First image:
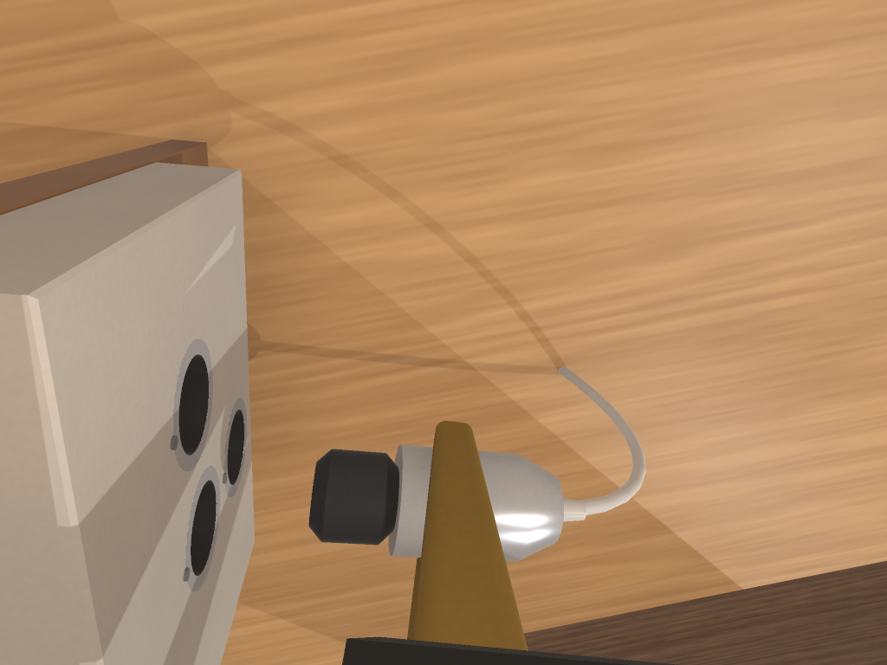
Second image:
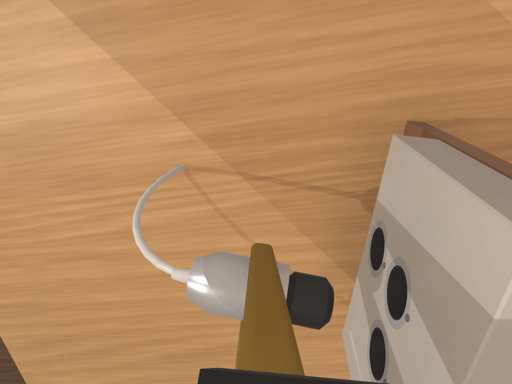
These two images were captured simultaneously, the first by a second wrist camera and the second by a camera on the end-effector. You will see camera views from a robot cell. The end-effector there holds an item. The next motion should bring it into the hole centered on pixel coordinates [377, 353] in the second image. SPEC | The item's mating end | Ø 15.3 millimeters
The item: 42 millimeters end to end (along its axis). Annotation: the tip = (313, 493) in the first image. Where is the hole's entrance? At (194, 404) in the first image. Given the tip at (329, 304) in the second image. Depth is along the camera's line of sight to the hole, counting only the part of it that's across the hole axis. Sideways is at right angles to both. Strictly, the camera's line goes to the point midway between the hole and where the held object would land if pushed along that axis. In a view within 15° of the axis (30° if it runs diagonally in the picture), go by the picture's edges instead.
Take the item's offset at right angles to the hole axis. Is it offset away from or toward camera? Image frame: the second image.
Toward
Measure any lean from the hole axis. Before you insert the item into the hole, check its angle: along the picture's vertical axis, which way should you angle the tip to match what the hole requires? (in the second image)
Up
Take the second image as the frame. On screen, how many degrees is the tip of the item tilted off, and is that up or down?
2.7°, down
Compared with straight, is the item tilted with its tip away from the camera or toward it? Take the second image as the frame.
It's tilted with its tip away from the camera.
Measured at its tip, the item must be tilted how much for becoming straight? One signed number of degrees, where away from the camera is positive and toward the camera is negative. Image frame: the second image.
-2.4°
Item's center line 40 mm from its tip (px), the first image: (538, 508)
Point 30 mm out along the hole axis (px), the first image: (388, 410)
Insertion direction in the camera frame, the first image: [-0.99, -0.05, -0.13]
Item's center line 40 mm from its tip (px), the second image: (199, 278)
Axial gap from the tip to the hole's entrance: 18.2 mm
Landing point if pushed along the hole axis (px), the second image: (390, 313)
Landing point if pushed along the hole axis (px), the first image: (201, 491)
